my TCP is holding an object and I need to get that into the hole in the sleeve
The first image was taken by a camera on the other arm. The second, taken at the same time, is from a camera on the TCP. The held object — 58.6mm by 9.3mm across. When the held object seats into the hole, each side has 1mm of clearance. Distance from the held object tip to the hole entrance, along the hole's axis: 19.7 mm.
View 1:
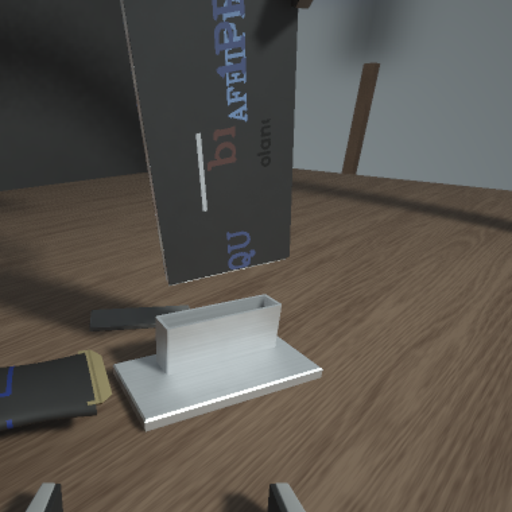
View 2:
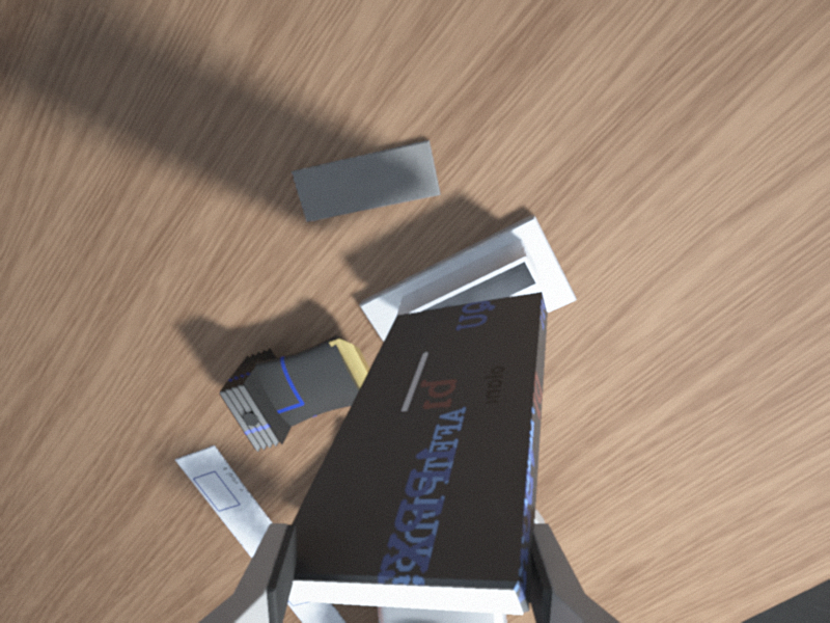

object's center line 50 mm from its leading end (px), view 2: (445, 395)
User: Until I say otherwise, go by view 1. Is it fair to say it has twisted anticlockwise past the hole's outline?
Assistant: No
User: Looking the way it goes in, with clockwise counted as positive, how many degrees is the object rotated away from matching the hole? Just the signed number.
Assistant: +12
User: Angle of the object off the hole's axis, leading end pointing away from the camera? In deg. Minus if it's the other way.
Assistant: 7
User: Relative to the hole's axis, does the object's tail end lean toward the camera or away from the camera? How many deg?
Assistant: toward, 7°
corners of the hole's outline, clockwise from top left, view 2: (398, 321), (524, 261), (536, 283), (411, 341)
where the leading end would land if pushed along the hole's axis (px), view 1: (224, 305)
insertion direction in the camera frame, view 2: [0.12, -0.42, 0.90]
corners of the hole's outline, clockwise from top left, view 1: (159, 317), (264, 295), (278, 304), (168, 327)
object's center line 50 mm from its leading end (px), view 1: (219, 158)
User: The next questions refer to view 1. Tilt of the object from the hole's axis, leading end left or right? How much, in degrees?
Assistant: right, 7°
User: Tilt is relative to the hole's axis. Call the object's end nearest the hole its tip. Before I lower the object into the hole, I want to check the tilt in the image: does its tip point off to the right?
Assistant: Yes
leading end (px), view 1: (226, 268)
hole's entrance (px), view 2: (465, 303)
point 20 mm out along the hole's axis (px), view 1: (223, 272)
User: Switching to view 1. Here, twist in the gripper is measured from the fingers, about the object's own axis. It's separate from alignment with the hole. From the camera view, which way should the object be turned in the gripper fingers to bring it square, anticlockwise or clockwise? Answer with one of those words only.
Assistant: clockwise
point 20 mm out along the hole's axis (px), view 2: (464, 324)
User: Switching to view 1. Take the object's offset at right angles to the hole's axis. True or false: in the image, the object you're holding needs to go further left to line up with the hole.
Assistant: True
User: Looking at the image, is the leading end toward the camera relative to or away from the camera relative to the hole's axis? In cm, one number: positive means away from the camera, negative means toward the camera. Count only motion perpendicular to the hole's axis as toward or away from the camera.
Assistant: 0.54
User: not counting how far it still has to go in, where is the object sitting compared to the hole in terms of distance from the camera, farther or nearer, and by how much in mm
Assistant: farther, 5.4 mm
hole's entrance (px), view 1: (220, 310)
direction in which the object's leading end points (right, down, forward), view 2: [0.25, -0.51, 0.82]
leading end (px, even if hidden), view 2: (469, 312)
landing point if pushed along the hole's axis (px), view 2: (470, 292)
